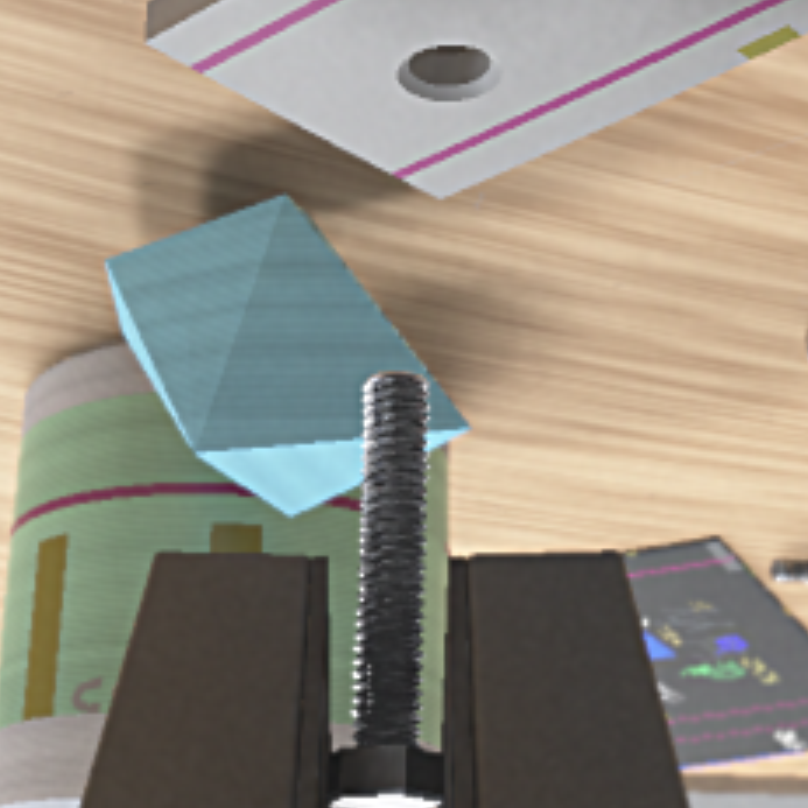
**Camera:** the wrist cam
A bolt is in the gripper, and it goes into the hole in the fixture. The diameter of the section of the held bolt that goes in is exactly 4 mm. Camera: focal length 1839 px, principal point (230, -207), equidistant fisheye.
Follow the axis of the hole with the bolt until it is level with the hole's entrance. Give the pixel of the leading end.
(395, 73)

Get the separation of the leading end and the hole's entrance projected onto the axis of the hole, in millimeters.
22.3 mm

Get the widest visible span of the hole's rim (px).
83 px

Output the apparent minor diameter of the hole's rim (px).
44 px

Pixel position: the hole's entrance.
(449, 74)

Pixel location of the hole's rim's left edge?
(408, 75)

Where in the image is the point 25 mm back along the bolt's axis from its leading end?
(384, 785)

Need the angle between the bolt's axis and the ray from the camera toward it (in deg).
67°

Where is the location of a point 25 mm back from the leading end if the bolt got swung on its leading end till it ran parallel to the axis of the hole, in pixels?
(394, 785)

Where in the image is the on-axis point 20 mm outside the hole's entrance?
(456, 348)

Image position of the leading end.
(397, 382)

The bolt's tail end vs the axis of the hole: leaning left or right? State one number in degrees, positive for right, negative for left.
-1

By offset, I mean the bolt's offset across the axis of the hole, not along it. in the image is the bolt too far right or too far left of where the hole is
too far left

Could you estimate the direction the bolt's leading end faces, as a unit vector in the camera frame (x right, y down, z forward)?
[0.06, -0.76, 0.65]
